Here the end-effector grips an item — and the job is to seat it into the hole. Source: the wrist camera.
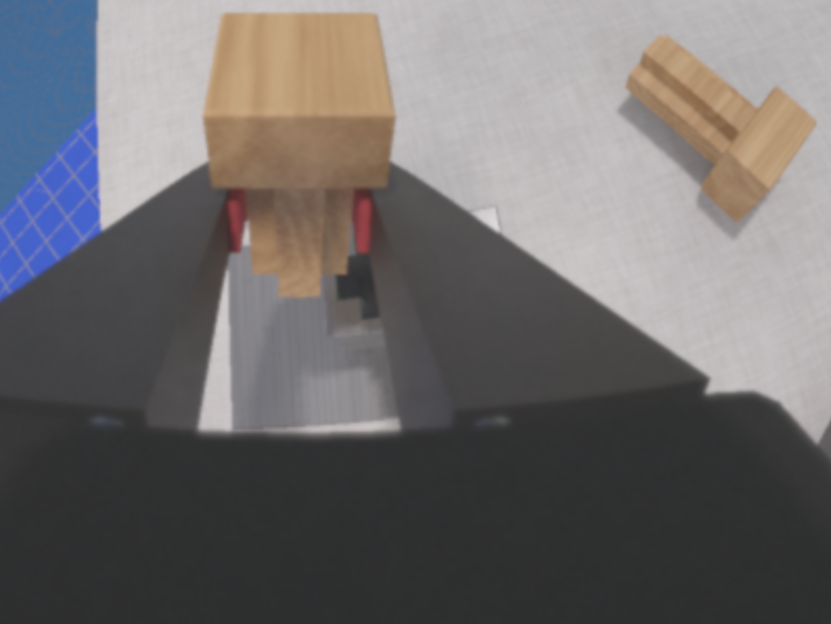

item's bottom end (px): [299, 258]
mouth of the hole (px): [380, 271]
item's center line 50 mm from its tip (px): [299, 116]
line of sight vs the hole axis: 17°
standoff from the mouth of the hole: 29 mm
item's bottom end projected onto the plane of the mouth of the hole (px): [327, 283]
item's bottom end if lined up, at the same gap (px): [360, 245]

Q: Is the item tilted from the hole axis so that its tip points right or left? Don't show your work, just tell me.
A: left

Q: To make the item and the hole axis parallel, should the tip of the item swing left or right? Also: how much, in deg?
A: right, 16°

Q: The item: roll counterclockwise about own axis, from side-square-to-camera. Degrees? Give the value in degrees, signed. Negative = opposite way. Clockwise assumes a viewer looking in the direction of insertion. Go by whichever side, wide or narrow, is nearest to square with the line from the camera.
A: 0

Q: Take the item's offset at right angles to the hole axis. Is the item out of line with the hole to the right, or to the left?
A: left

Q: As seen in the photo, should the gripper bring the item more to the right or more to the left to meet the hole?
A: It should bring it more to the right.

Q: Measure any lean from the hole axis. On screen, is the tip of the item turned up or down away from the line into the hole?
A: down

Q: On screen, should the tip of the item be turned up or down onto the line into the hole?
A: up

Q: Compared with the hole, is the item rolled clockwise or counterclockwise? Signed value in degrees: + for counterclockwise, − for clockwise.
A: 0

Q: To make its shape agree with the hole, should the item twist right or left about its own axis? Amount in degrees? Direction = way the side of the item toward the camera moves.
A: 0°

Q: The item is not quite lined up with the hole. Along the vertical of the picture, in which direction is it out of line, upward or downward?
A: Downward

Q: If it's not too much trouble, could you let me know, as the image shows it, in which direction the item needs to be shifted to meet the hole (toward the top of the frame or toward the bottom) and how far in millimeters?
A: Toward the top of the frame, 2 mm
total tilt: 27°
